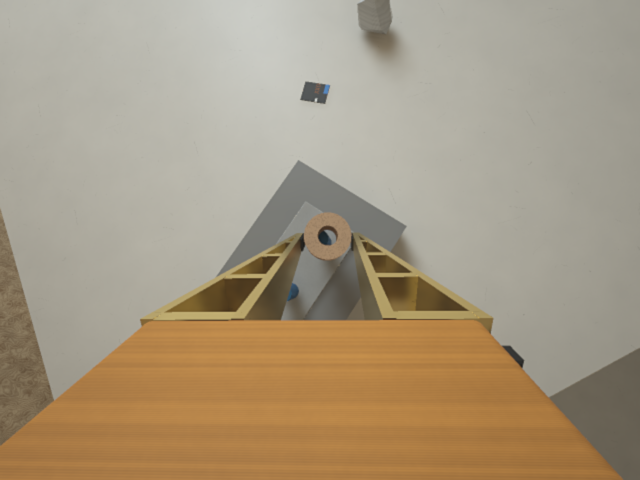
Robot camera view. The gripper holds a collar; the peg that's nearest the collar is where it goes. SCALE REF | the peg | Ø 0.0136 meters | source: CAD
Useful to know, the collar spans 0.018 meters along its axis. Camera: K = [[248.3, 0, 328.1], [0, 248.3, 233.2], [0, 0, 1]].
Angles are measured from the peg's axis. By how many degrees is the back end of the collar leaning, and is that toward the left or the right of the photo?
7.7°, toward the right.
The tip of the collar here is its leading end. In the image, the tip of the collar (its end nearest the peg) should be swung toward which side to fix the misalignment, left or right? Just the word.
right
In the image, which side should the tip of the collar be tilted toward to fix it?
Right
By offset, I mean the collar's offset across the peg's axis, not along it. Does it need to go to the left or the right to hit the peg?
left
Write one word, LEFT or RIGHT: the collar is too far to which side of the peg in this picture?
RIGHT
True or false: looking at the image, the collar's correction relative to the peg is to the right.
False
